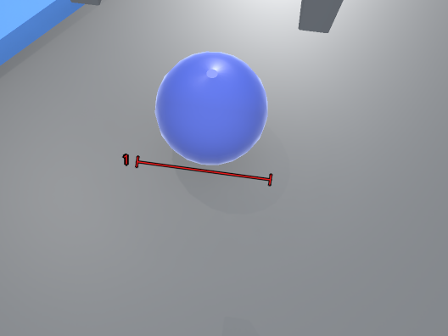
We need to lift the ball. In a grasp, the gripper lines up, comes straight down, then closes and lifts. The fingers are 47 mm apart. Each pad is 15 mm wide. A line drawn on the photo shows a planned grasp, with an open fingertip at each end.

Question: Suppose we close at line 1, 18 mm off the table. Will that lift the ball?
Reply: No.
